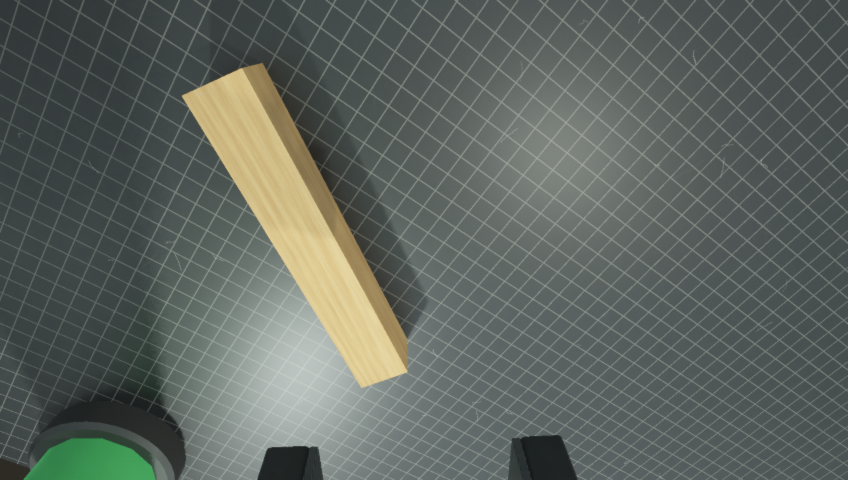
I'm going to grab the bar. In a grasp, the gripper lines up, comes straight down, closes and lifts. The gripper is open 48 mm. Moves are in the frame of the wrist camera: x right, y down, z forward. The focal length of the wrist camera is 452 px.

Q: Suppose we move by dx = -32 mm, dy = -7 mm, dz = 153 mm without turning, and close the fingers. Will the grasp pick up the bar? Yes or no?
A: Yes

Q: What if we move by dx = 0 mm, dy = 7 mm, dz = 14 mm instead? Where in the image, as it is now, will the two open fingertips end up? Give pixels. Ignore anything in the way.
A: (334, 473) and (499, 466)

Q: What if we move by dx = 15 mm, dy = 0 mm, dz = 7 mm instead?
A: (385, 463) and (558, 455)

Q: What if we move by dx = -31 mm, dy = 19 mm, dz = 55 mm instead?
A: (274, 449) and (400, 444)

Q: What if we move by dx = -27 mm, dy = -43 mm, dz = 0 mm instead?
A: (219, 310) and (405, 304)
